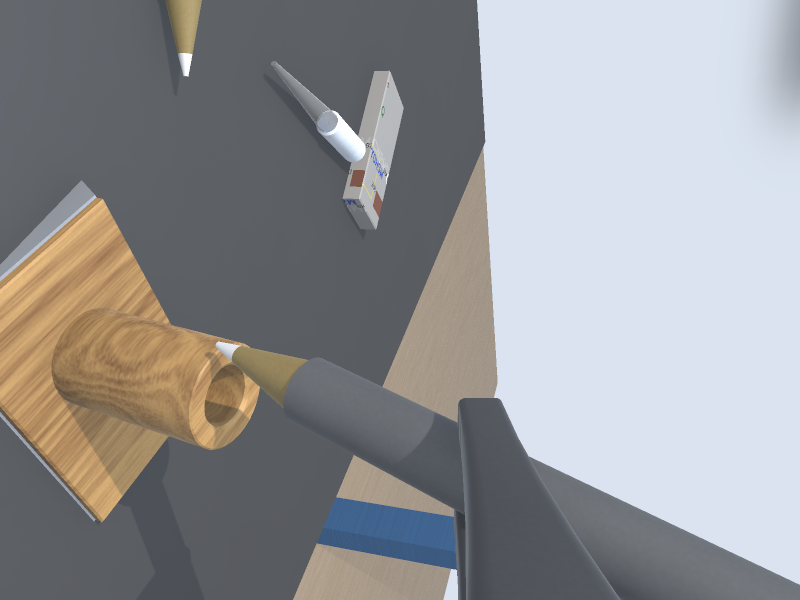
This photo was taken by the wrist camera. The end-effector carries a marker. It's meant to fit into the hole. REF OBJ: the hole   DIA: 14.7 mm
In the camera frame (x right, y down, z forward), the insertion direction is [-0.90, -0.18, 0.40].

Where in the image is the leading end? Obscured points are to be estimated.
[217, 344]
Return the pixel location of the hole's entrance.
[228, 396]
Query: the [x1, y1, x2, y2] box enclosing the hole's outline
[207, 365, 247, 427]
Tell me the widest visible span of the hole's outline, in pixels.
64
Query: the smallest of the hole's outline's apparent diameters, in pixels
36
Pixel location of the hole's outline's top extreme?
[237, 365]
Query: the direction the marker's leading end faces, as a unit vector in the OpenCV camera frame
[-0.82, -0.33, 0.46]
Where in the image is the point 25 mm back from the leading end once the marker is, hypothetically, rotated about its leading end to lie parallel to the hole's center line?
[316, 370]
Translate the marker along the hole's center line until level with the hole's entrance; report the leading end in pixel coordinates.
[208, 341]
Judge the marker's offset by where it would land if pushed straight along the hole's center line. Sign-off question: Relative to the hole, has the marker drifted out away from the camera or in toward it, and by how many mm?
In toward the camera, 13.3 mm
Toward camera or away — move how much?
13.3 mm away from the camera.
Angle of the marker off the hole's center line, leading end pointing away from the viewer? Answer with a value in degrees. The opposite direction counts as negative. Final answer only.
3
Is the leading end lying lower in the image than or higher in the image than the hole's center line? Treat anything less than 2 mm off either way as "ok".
Higher
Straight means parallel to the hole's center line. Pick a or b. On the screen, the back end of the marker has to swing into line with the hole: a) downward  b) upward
b
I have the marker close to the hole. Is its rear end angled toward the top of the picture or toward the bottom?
Bottom
